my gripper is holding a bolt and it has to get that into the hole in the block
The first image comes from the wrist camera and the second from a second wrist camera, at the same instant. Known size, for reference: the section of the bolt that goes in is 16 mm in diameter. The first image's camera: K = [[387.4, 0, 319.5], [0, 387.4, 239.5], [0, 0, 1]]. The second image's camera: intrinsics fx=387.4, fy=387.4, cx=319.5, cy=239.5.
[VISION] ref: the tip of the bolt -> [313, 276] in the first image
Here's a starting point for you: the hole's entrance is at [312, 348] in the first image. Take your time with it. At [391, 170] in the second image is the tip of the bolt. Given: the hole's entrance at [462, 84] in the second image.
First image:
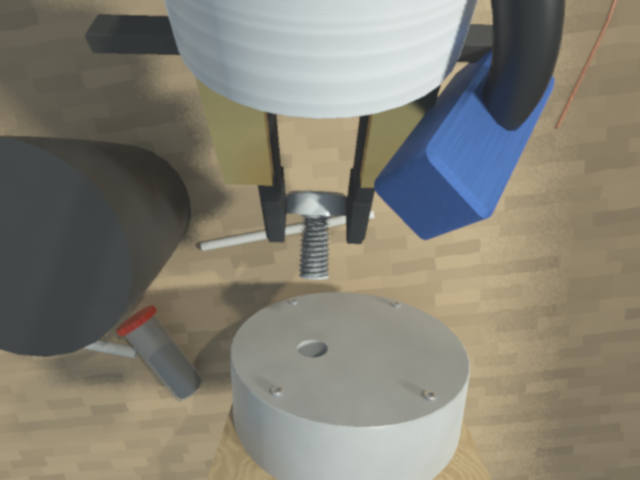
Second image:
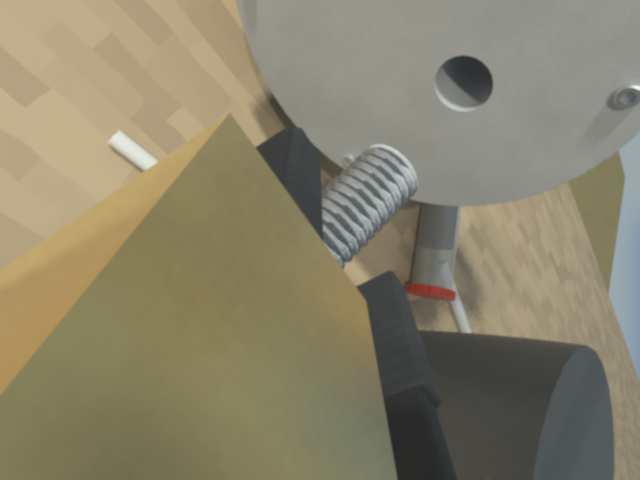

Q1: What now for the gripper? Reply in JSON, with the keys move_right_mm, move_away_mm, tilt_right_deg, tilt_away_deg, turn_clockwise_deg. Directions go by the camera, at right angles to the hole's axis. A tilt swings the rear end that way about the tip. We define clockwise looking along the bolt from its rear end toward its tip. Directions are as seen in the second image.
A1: {"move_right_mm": 2.1, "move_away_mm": -3.4, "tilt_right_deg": 8, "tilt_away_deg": -10, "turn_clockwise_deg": 0}
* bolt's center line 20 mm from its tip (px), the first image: [315, 237]
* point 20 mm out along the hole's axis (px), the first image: [313, 314]
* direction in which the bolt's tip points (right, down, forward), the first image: [-0.04, 1.00, 0.07]
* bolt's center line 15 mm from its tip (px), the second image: [351, 210]
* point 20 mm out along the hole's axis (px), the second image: [436, 122]
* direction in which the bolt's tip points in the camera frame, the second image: [0.67, -0.66, 0.33]
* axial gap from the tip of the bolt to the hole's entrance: 39.1 mm
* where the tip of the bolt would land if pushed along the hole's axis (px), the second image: [449, 90]
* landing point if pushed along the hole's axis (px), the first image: [312, 344]
